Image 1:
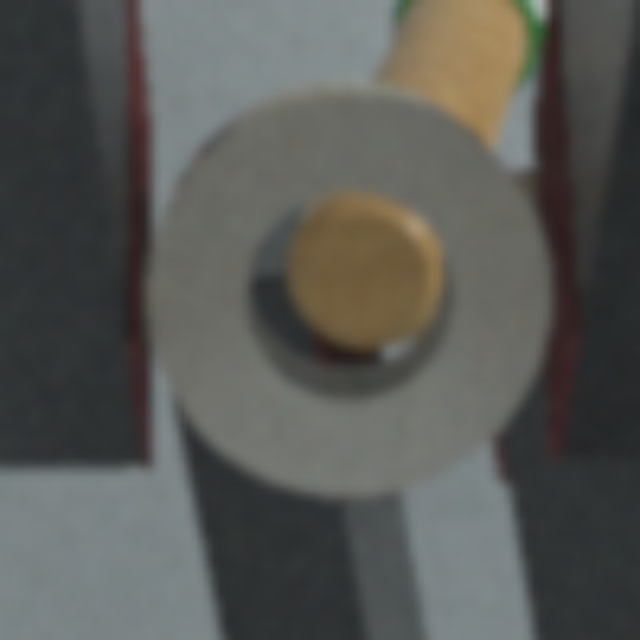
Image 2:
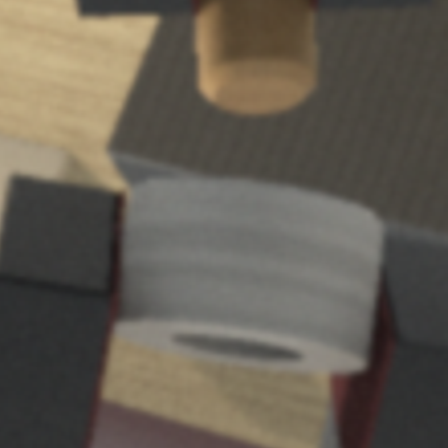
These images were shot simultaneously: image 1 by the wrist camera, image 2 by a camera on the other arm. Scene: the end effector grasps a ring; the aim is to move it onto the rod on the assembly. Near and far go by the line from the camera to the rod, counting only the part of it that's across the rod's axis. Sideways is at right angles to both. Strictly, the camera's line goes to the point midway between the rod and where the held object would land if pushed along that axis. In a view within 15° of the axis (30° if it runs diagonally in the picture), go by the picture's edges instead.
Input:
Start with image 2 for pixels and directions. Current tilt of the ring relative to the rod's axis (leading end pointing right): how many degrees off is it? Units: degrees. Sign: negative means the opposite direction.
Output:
10.3
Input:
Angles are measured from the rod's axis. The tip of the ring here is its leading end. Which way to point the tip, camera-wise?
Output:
Away from the camera.
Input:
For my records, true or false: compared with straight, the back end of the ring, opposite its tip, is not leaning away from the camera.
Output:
False
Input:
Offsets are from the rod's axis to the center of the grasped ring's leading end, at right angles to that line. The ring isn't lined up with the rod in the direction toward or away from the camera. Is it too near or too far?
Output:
Too far
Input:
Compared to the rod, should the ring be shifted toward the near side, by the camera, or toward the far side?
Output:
Toward the near side, 3.2 mm.
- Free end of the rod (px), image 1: (366, 275)
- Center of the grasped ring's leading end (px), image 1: (345, 271)
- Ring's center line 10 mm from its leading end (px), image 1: (348, 292)
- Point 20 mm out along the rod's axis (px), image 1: (323, 379)
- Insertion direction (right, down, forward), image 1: [0.13, -0.40, 0.91]
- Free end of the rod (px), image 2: (258, 95)
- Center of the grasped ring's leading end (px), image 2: (257, 208)
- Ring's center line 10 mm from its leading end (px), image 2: (241, 319)
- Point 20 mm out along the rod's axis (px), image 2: (267, 309)
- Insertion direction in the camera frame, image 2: [-0.03, -0.92, 0.40]
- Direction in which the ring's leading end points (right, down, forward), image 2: [0.14, -0.96, 0.25]
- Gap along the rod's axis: 9.6 mm
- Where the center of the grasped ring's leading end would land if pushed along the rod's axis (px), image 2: (253, 110)
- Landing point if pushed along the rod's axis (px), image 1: (365, 226)
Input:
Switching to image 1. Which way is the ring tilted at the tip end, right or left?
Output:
Left
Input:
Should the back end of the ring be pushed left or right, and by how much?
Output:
Left, 3.8°
